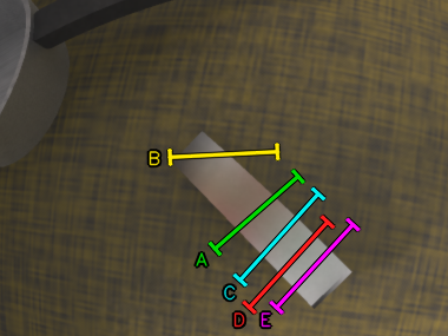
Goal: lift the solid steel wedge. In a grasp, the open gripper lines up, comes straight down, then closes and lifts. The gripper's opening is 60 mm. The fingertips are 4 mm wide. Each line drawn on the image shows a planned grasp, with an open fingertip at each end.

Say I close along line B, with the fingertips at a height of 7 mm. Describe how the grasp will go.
It slips out of the fingers as they lift.
